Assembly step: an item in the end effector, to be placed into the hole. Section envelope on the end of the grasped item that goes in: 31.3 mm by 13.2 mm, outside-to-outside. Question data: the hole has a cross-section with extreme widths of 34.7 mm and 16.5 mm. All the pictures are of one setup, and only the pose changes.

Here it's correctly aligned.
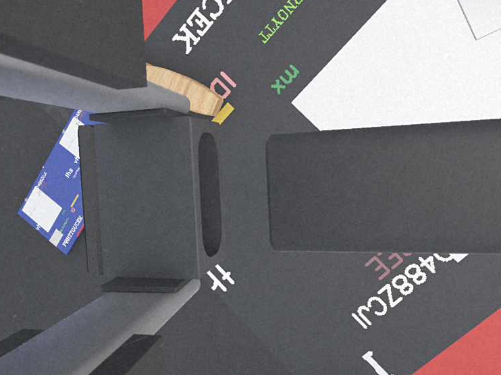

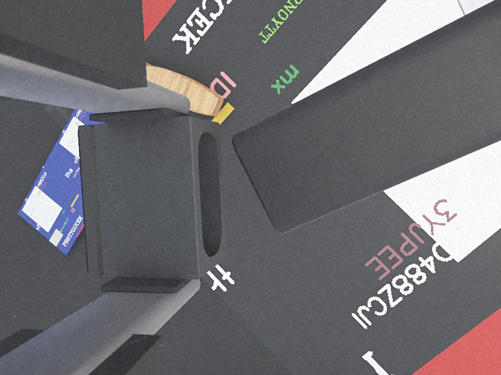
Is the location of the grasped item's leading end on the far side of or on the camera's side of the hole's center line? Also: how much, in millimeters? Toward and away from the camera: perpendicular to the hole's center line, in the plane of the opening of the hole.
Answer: far side, 5 mm
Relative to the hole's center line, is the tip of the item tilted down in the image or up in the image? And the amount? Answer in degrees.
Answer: down, 23°
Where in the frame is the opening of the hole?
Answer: [210, 194]
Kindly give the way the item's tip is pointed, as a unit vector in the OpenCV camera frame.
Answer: [-0.87, 0.42, 0.27]

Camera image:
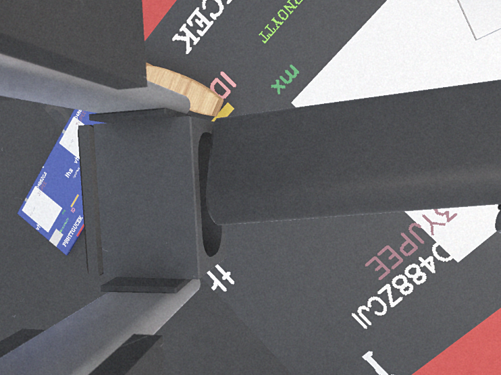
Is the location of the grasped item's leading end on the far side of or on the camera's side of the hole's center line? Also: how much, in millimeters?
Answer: camera's side, 4 mm
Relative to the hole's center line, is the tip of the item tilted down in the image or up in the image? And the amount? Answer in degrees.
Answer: down, 3°
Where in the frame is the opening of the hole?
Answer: [210, 194]
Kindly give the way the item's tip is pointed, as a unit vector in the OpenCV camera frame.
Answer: [-0.97, 0.09, 0.24]

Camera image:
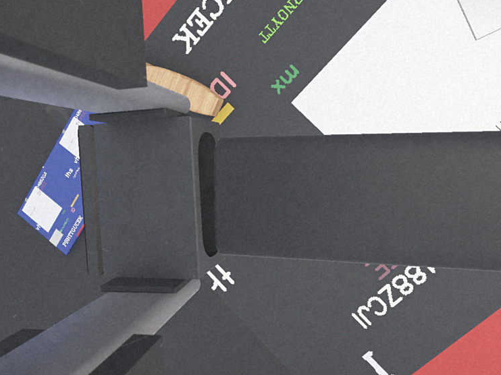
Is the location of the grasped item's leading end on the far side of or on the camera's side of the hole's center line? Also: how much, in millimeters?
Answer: camera's side, 4 mm
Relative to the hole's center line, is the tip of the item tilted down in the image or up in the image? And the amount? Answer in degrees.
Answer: up, 3°
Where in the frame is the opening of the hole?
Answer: [210, 194]
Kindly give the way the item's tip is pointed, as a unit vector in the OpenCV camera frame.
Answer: [-0.96, -0.01, 0.29]

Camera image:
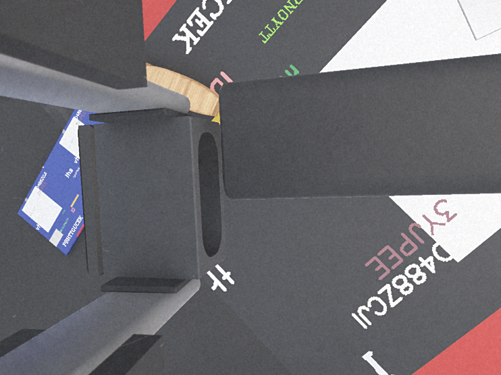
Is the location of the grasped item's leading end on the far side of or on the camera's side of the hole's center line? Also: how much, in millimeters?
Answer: camera's side, 2 mm
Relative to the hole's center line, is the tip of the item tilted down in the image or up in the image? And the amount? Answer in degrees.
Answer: 0°
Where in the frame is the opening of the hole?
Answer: [210, 194]
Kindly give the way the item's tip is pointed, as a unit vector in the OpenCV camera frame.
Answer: [-0.96, 0.03, 0.29]

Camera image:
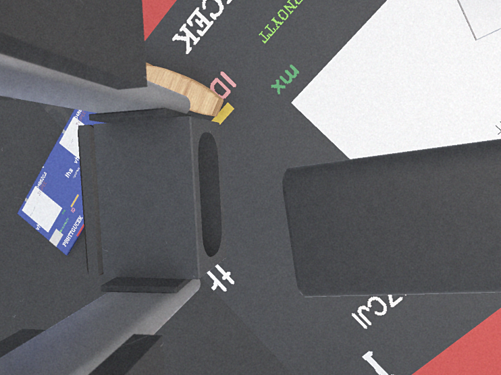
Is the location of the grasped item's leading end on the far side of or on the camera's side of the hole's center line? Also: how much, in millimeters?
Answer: camera's side, 9 mm
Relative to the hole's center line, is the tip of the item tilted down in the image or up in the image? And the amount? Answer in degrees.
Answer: down, 5°
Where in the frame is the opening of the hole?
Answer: [210, 194]
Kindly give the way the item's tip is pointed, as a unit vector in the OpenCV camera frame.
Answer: [-0.93, 0.12, 0.36]

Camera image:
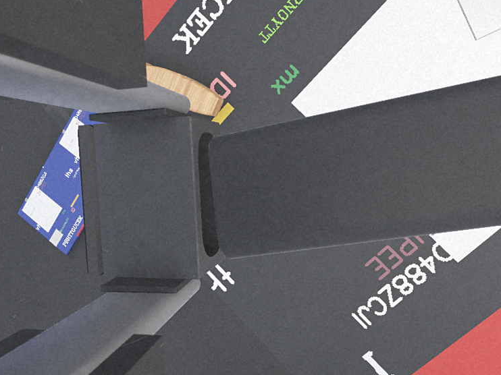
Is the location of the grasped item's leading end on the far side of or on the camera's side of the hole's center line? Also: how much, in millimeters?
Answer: camera's side, 9 mm
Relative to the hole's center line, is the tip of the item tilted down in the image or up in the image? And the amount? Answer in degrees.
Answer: down, 8°
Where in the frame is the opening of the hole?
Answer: [210, 194]
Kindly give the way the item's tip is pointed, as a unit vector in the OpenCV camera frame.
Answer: [-0.94, 0.17, 0.30]

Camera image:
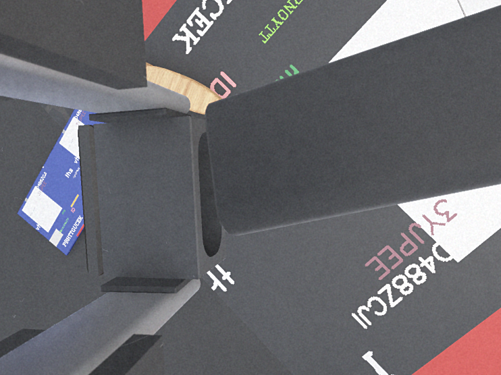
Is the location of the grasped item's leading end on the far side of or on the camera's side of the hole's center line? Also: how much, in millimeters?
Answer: camera's side, 20 mm
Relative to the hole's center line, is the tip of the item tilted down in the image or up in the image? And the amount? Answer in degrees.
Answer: down, 11°
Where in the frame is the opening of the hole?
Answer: [210, 194]
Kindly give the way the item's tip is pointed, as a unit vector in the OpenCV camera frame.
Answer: [-0.89, 0.22, 0.39]
